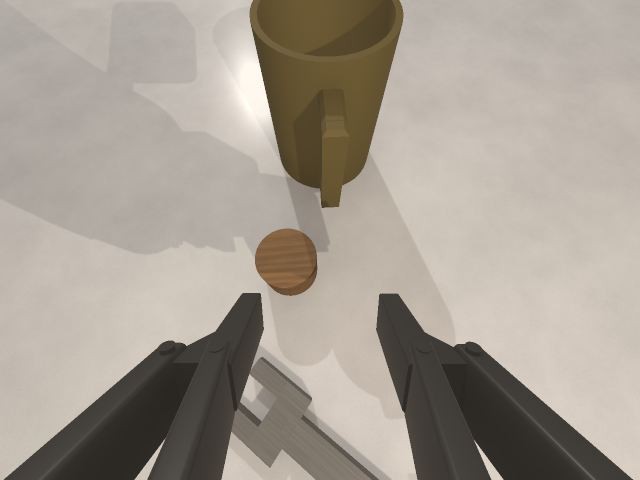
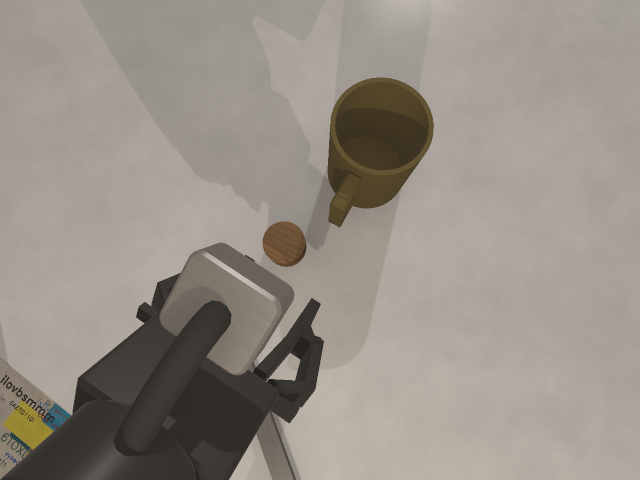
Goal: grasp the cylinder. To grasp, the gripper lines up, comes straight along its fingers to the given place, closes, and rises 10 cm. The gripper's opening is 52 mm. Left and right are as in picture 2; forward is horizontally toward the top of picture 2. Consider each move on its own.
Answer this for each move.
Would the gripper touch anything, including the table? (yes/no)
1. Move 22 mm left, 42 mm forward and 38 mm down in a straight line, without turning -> yes
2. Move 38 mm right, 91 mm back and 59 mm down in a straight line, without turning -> yes
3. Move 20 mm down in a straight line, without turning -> no
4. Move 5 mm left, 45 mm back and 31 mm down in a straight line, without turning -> no
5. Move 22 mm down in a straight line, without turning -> no
